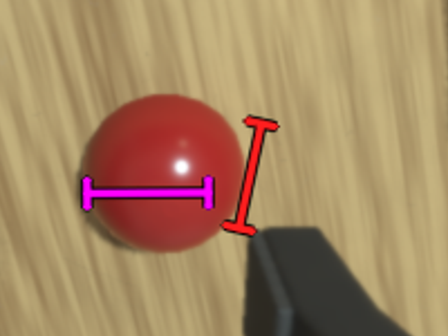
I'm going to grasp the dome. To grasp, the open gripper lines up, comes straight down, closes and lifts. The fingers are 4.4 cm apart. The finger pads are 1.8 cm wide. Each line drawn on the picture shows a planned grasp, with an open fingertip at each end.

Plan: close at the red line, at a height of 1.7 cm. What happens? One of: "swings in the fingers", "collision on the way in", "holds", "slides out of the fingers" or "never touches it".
collision on the way in
